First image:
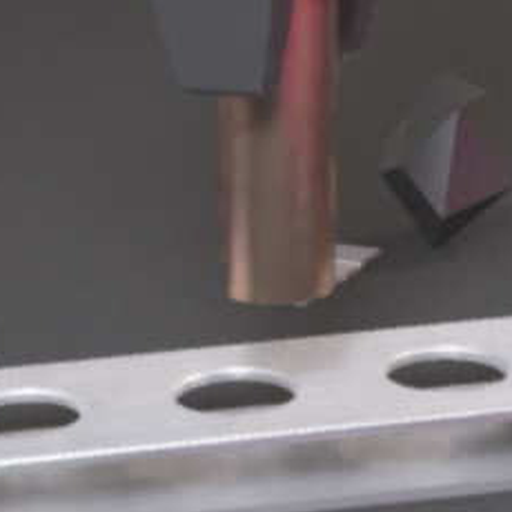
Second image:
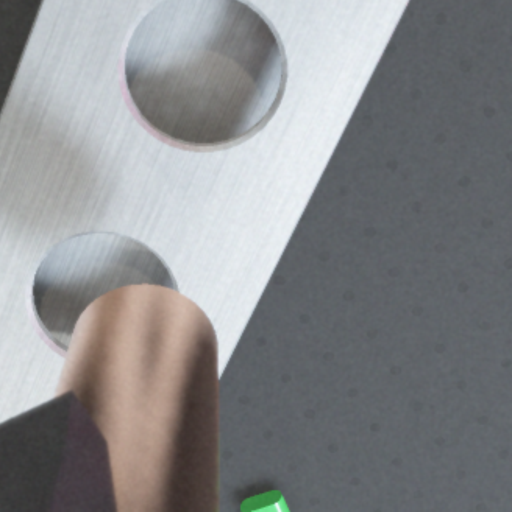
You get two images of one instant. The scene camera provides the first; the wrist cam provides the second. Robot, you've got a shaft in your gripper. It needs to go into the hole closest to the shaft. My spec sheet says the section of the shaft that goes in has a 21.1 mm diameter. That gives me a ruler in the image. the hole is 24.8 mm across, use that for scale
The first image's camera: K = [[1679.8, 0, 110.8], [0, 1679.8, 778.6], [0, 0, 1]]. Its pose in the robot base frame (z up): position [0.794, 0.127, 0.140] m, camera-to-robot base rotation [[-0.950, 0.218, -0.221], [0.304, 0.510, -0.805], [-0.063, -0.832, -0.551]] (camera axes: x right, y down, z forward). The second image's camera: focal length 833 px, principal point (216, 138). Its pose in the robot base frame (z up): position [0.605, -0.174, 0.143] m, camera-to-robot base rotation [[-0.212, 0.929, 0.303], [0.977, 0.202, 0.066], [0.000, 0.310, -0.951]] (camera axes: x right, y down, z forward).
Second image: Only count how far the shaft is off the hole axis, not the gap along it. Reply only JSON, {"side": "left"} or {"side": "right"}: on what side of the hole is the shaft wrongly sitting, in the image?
{"side": "right"}
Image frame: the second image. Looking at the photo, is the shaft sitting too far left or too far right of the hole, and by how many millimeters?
Too far right, 8 mm
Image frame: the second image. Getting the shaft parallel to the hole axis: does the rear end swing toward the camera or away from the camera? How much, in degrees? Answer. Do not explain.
0°
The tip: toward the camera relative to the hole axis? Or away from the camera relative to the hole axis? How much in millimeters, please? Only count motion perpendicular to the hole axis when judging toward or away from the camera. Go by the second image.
toward, 6 mm
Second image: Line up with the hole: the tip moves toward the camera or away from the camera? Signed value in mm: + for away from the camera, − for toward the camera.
6
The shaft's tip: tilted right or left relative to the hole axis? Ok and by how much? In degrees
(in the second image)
0°
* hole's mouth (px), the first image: (235, 390)
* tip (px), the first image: (279, 286)
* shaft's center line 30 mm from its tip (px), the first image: (277, 122)
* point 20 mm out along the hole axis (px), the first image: (232, 292)
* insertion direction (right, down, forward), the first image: [0.06, 0.83, 0.55]
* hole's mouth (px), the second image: (102, 301)
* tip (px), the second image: (145, 350)
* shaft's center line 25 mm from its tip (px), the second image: (127, 470)
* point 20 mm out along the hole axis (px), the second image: (85, 369)
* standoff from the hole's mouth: 22 mm
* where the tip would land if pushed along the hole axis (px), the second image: (155, 277)
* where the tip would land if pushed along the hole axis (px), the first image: (279, 397)
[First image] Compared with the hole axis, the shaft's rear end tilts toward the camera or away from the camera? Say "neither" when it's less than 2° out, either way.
neither
